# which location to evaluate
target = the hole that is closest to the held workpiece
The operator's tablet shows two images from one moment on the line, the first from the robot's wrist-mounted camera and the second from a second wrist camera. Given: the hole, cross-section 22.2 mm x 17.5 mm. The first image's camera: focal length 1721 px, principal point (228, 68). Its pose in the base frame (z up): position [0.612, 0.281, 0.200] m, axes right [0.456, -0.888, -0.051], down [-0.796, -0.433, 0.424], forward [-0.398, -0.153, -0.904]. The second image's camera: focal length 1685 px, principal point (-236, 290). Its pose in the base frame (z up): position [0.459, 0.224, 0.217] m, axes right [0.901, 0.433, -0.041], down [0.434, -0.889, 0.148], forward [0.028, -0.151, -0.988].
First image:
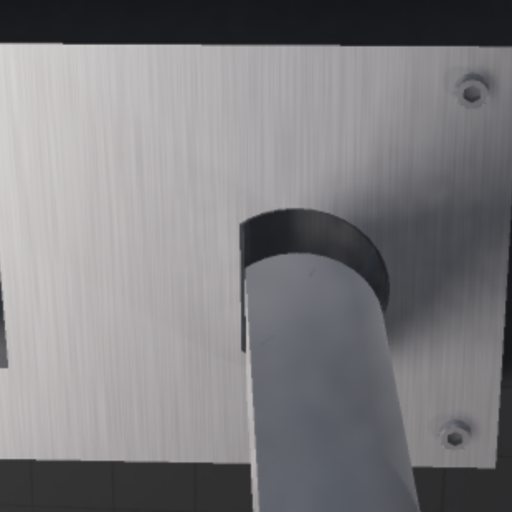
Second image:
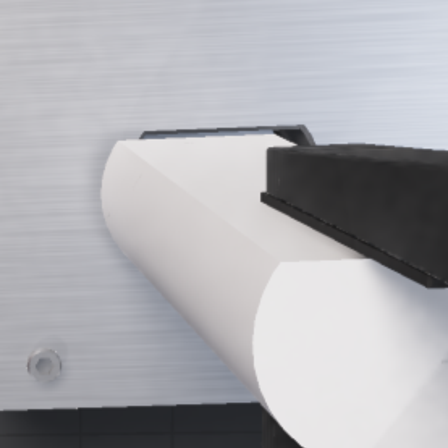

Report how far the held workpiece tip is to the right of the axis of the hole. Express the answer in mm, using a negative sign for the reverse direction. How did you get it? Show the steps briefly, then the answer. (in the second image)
Tip at (195, 190), hole at (224, 187)
Gap along the axis ≈ 2.9 mm
Pushed straight in, it lands at (190, 188)
Its miss has a component of 33.9 px left
Scale that way ≈ 8.58 px/mm
Offset = 33.9 / 8.58 = 4.0 mm
Final answer: -4.0
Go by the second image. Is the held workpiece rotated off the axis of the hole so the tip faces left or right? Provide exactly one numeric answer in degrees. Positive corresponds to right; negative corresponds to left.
-1
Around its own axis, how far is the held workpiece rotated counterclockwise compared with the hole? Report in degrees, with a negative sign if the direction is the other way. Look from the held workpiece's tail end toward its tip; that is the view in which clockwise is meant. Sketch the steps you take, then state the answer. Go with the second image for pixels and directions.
Across its tip, its midline runs from (194, 262) to (196, 117)
Matched to the hole, that would run from (194, 262) to (196, 117)
So it's rolled about 0°
Final answer: 0
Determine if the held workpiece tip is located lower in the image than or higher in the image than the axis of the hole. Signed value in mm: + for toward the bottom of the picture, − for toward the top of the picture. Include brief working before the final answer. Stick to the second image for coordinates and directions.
Tip at (195, 190), hole at (224, 187)
Gap along the axis ≈ 2.9 mm
Pushed straight in, it lands at (190, 188)
Its miss has a component of 1.5 px toward the bottom of the picture
Scale that way ≈ 8.49 px/mm
Offset = 1.5 / 8.49 = 0.2 mm
Final answer: 0.2
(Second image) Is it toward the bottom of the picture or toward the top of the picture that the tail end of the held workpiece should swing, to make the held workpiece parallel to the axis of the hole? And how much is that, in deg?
4 degrees up
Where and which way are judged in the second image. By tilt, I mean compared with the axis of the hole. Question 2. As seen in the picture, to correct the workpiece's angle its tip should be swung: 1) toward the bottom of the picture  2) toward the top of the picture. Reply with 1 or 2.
1
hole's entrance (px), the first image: (296, 289)
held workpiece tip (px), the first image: (295, 329)
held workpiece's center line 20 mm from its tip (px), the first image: (306, 426)
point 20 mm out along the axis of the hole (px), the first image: (293, 383)
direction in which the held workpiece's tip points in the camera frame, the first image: [-0.02, -0.41, 0.91]
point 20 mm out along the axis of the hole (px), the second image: (267, 203)
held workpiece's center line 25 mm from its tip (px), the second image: (250, 230)
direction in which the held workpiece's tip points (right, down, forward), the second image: [0.03, -0.22, 0.98]
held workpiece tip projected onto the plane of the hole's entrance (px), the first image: (296, 316)
